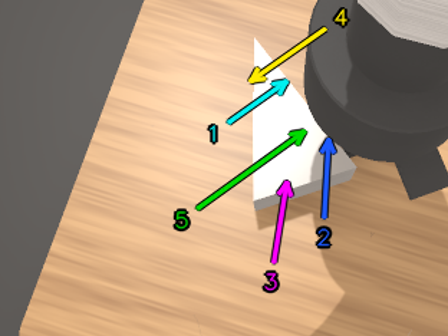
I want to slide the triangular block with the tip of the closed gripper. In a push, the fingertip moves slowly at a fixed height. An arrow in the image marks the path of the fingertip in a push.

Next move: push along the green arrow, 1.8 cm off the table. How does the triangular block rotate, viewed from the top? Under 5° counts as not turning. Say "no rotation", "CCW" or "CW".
CCW
